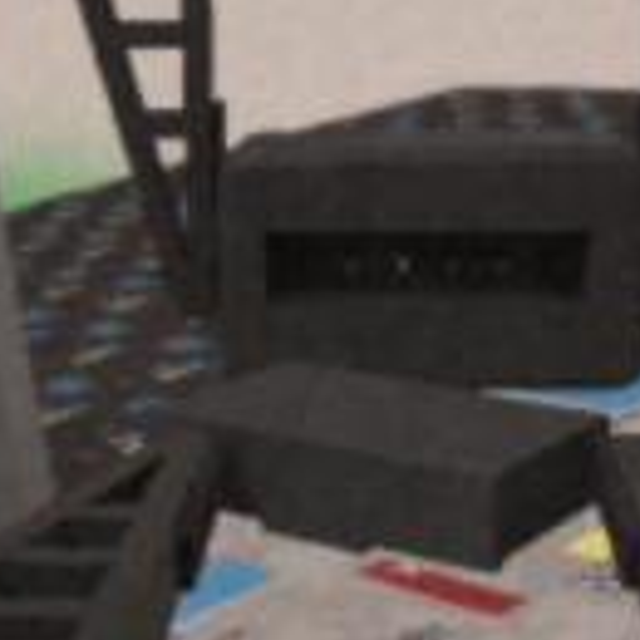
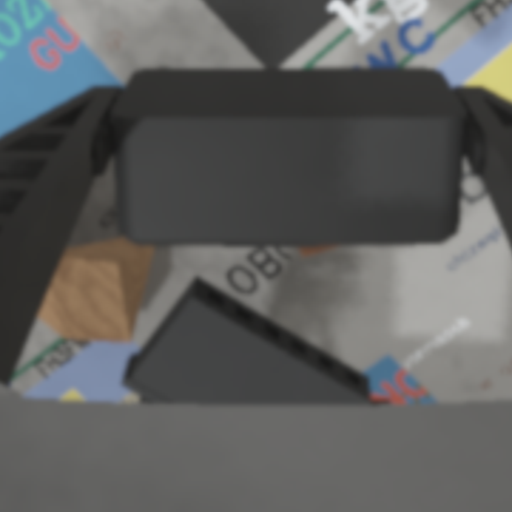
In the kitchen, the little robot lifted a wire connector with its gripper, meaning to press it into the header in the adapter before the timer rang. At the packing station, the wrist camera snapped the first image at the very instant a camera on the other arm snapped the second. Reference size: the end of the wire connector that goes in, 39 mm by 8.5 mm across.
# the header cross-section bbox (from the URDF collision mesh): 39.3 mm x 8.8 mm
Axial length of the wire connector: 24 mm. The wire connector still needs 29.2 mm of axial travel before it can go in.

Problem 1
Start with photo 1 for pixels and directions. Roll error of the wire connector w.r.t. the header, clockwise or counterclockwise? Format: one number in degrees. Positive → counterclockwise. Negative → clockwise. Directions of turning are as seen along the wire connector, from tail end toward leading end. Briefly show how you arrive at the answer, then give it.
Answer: Across its leading end, its midline runs from (442, 385) to (442, 463)
Matched to the header, that would run from (442, 385) to (442, 463)
So it's rolled about 0°
=> 0

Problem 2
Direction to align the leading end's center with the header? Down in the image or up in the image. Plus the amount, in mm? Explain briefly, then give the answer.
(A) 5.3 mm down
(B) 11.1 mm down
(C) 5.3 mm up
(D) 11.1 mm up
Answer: Leading end at (442, 424), header at (427, 267)
Gap along the axis ≈ 29.2 mm
Pushed straight in, it lands at (433, 359)
Its miss has a component of 91.7 px down in the image
Scale that way ≈ 8.24 px/mm
Offset = 91.7 / 8.24 = 11.1 mm
=> D
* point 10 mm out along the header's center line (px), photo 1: (430, 283)
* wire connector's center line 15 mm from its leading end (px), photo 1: (359, 462)
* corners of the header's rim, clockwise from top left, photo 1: (260, 231), (593, 230), (592, 303), (262, 305)
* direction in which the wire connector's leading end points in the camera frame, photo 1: [0.56, -0.19, 0.81]
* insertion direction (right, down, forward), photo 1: [-0.02, -0.20, 0.98]
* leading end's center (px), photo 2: (285, 339)
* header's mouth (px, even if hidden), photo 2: (281, 215)
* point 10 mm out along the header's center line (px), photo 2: (281, 271)
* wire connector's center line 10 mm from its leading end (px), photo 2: (254, 376)
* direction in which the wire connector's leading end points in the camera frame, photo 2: [0.57, -0.80, -0.17]
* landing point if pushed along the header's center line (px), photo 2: (285, 190)
